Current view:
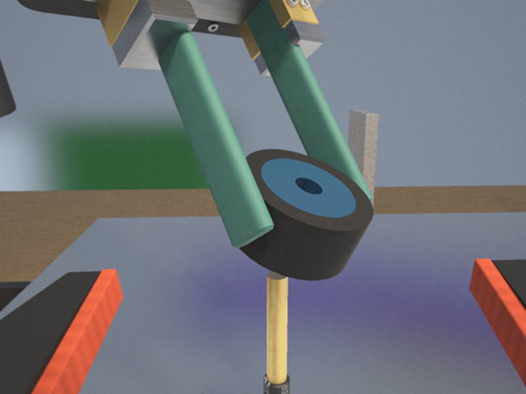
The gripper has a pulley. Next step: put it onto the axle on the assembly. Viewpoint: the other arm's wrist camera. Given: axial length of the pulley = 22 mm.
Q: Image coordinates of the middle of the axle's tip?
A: [277, 275]

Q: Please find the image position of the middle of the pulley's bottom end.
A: [286, 234]

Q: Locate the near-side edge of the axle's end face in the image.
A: [277, 279]

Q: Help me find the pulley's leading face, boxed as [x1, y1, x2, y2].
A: [223, 196, 346, 282]

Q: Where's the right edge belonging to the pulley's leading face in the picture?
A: [346, 253]

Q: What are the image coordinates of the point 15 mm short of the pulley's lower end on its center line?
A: [301, 201]

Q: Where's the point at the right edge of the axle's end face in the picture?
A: [287, 275]

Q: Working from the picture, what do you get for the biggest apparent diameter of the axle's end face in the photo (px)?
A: 21

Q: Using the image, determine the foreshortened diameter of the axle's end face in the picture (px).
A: 9

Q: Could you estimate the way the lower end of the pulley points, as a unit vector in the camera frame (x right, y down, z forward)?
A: [-0.33, 0.80, 0.50]

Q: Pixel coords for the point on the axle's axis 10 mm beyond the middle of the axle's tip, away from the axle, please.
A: [277, 251]

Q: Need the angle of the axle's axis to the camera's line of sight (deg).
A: 65.9

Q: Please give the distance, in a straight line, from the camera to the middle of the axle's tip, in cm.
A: 18.0 cm

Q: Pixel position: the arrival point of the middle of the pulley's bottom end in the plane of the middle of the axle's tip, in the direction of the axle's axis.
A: [285, 285]

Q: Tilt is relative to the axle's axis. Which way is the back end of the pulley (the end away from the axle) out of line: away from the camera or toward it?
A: Toward it

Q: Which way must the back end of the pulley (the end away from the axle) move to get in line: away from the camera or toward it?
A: Away from the camera

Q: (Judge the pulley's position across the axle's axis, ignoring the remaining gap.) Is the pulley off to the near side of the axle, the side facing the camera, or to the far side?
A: near

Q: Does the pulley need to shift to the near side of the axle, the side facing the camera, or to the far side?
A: far
